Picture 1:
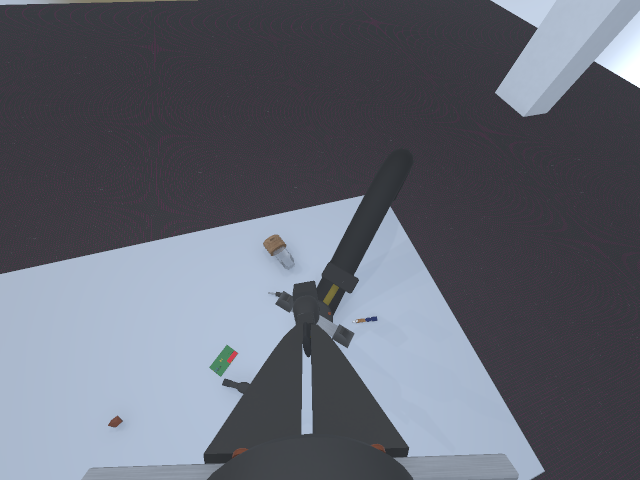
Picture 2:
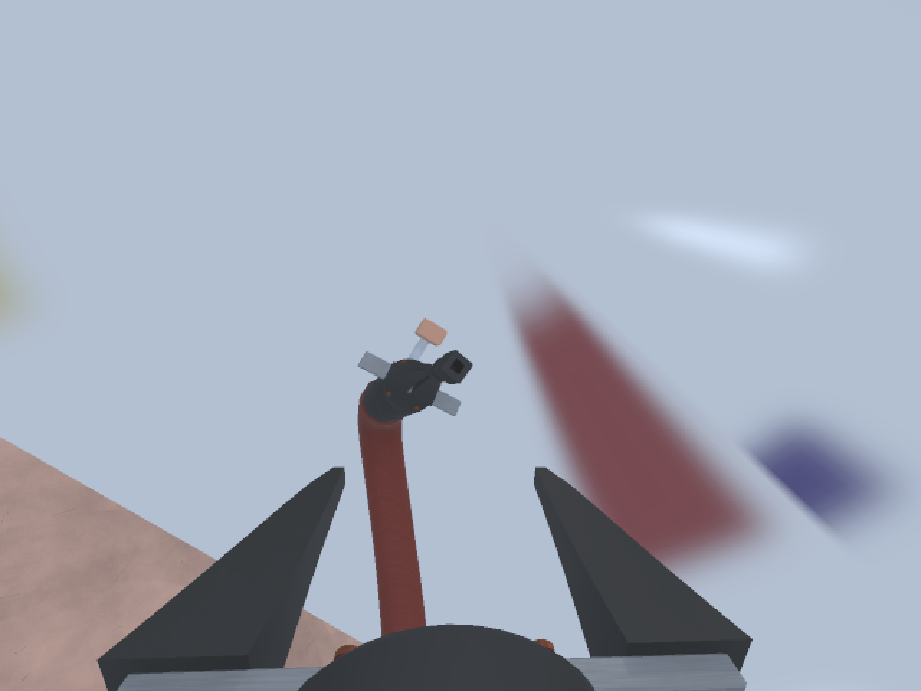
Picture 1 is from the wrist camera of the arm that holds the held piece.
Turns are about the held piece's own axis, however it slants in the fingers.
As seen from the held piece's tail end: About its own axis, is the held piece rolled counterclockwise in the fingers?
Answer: yes

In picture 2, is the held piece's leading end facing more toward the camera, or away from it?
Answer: toward
